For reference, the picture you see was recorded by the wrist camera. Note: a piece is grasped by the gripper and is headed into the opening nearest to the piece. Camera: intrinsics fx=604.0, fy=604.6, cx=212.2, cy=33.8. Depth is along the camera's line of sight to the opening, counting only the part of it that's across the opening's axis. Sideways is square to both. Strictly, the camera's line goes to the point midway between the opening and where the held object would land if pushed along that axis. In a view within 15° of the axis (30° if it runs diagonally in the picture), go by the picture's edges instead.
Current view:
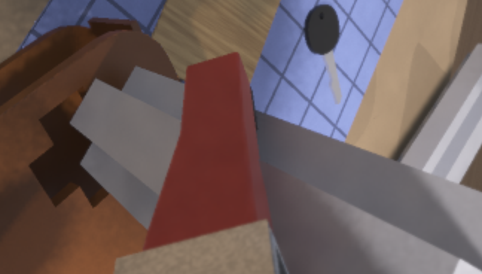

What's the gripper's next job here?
Tilt the piece's tail end 7° up in the image and 12° farther from the camera, pivoting on its leading end. Roll it 29° clockwise, as seen from its tail end. Move the piece 11 mm down in the image and 8 mm closer to the camera. Then guide it straight in.
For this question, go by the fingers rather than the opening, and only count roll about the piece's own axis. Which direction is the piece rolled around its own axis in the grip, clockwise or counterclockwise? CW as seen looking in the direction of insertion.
Counterclockwise
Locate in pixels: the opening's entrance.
[88, 148]
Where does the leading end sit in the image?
[128, 124]
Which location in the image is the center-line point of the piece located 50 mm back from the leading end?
[196, 167]
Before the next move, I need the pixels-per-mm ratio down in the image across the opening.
3.2
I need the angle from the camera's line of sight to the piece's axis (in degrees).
24°
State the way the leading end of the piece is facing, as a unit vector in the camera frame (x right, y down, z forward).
[-0.47, -0.09, 0.88]
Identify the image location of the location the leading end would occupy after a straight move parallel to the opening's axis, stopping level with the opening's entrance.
[118, 121]
